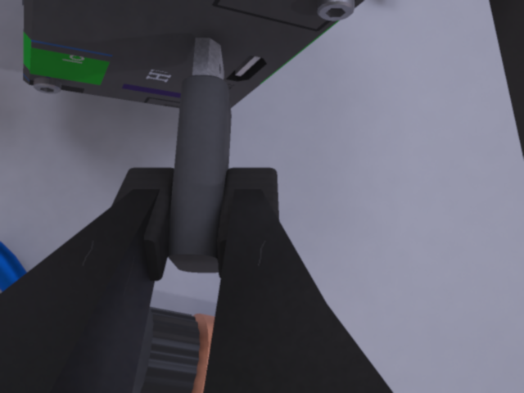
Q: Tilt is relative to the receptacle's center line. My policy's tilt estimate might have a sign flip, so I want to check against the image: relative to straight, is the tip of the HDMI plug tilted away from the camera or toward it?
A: The tip is tilted away from the camera.

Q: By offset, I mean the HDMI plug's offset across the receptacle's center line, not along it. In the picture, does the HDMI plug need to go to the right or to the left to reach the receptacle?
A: It needs to go to the right.

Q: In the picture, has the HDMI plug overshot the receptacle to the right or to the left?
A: It has overshot to the left.

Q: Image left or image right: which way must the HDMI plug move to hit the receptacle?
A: Image right

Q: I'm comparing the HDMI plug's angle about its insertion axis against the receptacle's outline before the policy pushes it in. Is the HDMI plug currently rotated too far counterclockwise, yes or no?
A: Yes.

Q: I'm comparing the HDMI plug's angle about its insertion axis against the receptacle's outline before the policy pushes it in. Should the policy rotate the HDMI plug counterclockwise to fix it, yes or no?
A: No.

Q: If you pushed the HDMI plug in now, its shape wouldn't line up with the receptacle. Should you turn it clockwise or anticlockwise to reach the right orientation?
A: Turn it clockwise.

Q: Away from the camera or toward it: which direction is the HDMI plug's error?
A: Toward the camera.

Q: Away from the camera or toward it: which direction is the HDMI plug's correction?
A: Away from the camera.

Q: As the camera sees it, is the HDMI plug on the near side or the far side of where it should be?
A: the near side
